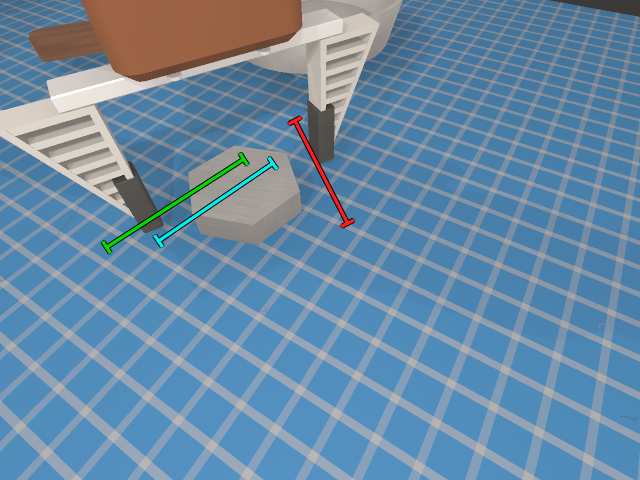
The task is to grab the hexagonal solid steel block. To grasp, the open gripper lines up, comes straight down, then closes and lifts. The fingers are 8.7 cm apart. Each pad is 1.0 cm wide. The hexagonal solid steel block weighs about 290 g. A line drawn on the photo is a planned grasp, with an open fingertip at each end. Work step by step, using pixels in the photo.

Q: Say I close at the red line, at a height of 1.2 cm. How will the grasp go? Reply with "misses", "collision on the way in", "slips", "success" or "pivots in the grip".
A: Open fingertips: [294, 120] and [347, 223]
Way in: clear.
Between the pads: nothing. They close 0.9 cm to the side of it.
Answer: misses
